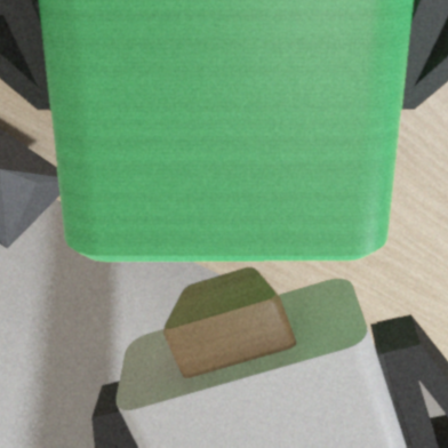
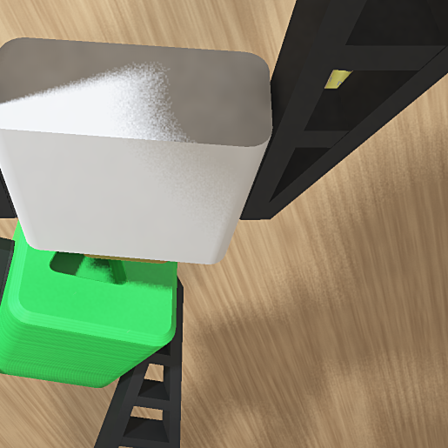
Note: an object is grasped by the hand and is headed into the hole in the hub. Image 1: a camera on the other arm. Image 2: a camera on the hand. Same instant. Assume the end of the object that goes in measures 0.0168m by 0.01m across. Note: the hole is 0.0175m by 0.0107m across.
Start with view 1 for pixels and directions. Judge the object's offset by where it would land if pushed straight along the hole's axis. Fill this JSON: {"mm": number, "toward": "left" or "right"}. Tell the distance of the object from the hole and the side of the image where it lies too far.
{"mm": 3.8, "toward": "left"}
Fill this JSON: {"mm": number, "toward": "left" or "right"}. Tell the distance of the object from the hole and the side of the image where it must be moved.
{"mm": 3.8, "toward": "right"}
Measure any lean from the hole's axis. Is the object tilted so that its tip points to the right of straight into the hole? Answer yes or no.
no
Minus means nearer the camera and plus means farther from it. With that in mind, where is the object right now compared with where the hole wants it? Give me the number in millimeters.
-1.9 mm
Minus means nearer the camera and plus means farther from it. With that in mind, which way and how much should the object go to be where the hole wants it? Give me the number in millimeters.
+1.9 mm
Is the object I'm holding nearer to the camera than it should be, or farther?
It's nearer than it should be.
